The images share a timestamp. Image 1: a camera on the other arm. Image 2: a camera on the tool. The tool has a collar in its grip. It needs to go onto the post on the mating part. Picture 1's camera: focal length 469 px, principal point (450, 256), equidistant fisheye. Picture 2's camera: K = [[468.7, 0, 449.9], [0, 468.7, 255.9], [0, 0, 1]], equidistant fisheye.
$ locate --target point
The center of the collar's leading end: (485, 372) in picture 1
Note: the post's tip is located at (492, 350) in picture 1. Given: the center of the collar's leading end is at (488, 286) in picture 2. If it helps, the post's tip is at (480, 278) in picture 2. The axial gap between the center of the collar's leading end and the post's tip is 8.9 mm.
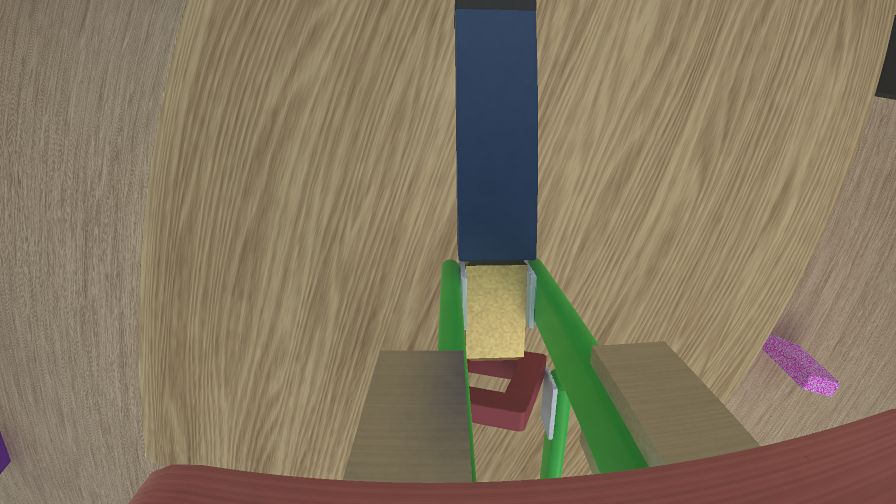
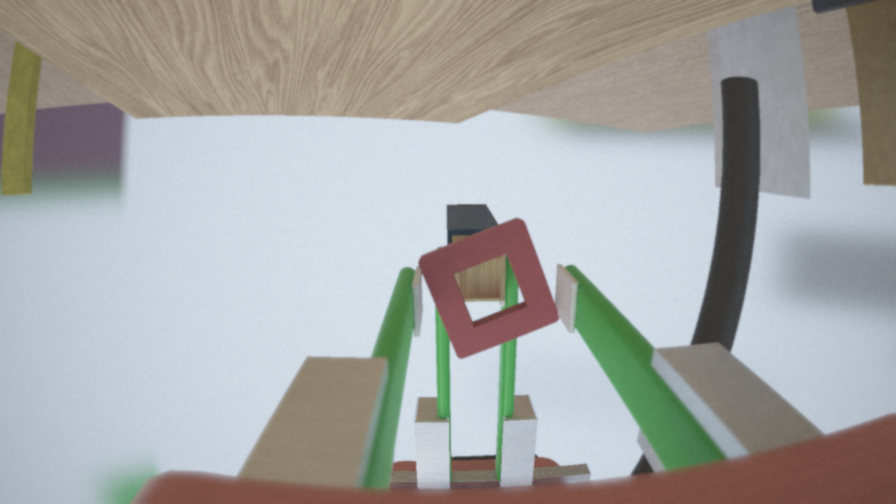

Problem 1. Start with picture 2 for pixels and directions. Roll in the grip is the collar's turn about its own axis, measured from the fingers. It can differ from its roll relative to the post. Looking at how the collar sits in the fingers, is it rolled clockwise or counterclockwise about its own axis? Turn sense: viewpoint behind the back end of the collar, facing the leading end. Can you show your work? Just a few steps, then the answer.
Across its leading end, its midline runs from (438, 305) to (538, 266)
Square in the fingers, that would run from (434, 286) to (541, 285)
So it's rolled about 21° counterclockwise
Answer: counterclockwise
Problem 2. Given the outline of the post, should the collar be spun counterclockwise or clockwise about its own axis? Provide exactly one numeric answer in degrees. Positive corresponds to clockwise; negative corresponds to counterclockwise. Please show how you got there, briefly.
Across its leading end, its midline runs from (438, 305) to (538, 266)
Matched to the post, that would run from (434, 286) to (541, 285)
So it's rolled about 21° counterclockwise
Answer: 21
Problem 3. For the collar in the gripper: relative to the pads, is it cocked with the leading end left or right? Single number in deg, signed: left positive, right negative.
-1
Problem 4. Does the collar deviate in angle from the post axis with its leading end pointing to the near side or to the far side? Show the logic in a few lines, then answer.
If it were straight, the collar would be seen about 19° from end-on
It's seen about 13° from end-on
Its back end leans 19 - 13 = 6° to the near side, so its leading end points to the far side
Answer: far side
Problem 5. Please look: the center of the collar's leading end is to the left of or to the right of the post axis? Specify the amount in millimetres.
2.4 mm right
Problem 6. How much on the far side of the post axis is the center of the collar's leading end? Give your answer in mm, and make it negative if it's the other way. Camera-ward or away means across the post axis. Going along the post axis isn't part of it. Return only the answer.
0.8
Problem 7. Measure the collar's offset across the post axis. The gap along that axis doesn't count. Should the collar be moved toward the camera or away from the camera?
toward the camera
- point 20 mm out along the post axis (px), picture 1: (491, 397)
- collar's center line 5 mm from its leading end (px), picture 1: (485, 383)
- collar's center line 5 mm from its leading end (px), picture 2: (489, 288)
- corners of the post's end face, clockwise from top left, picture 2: (459, 258), (501, 258), (500, 298), (459, 298)
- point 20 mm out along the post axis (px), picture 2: (484, 295)
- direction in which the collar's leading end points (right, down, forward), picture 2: [0.00, -0.14, 0.99]
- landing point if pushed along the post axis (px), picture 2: (486, 279)
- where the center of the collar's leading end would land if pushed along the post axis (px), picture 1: (485, 351)
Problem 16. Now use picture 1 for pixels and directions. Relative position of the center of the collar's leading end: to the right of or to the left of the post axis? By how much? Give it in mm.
2.5 mm left
